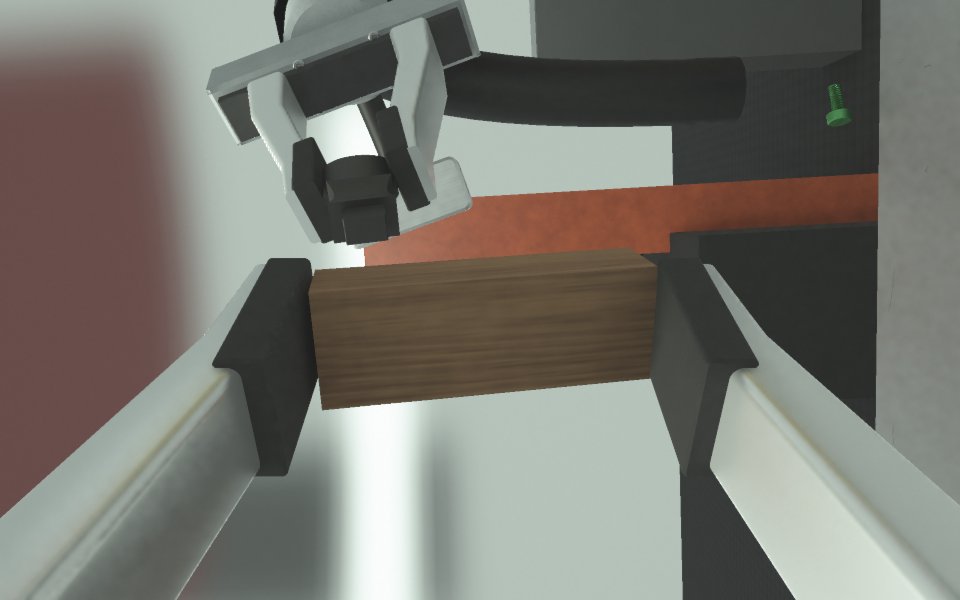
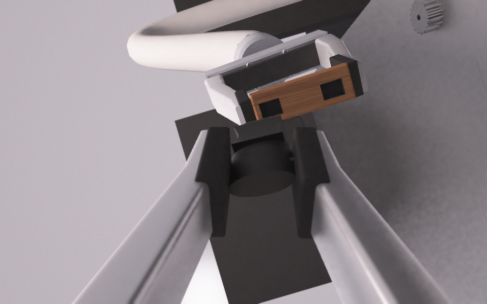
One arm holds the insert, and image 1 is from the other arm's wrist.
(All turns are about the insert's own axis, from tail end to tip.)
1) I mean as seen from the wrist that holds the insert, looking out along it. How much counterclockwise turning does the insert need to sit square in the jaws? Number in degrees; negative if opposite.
-16
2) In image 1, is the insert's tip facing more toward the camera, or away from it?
Toward
